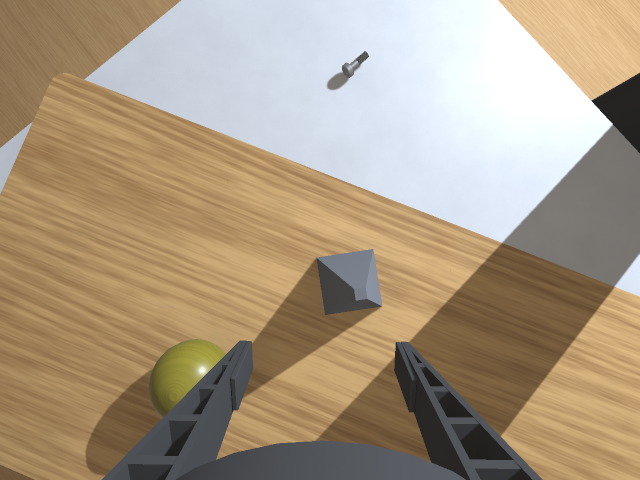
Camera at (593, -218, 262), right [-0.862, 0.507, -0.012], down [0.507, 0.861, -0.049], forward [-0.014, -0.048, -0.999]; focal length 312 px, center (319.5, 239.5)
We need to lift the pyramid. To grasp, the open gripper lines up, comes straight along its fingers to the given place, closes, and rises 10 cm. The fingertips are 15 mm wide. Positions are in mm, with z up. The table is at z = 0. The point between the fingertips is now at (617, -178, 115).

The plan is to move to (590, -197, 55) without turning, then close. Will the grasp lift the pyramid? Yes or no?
Yes
